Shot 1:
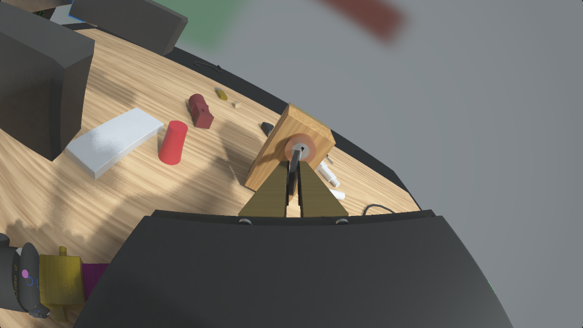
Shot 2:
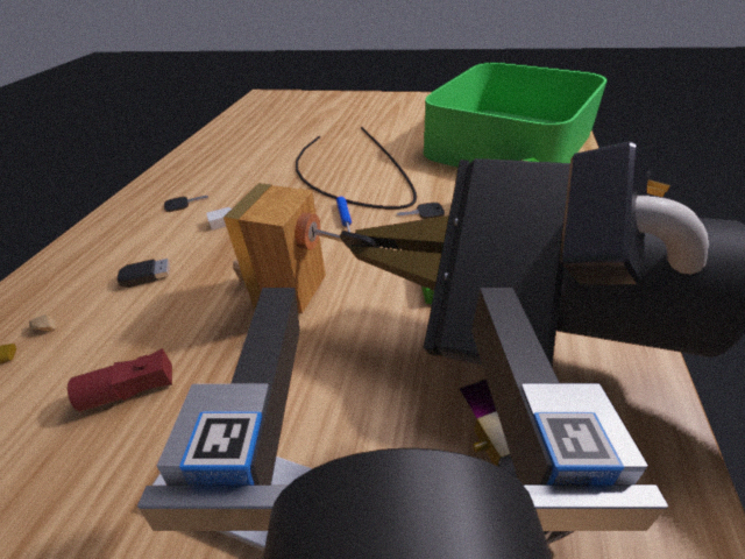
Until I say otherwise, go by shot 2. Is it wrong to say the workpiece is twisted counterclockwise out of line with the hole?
No
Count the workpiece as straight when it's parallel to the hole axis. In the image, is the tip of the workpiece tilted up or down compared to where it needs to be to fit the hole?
up
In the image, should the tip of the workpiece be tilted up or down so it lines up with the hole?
down
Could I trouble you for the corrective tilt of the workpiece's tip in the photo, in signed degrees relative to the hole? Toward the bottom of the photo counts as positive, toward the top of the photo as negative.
+5°
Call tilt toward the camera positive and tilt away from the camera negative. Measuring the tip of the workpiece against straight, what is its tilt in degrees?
-6°
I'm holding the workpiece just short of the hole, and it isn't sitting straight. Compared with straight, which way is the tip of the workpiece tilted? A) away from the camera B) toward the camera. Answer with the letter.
A
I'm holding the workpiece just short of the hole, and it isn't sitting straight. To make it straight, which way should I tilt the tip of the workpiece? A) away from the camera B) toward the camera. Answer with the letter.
B
